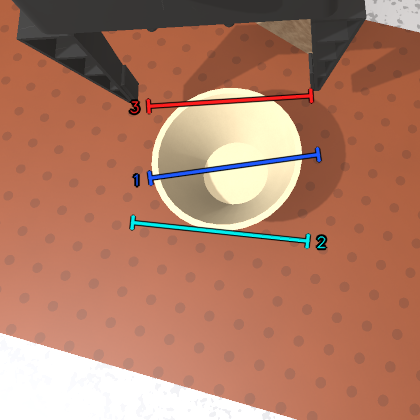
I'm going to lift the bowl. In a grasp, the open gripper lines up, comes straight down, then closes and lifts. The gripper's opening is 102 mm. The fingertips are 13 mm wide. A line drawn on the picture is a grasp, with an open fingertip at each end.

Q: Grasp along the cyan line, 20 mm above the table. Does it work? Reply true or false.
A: false
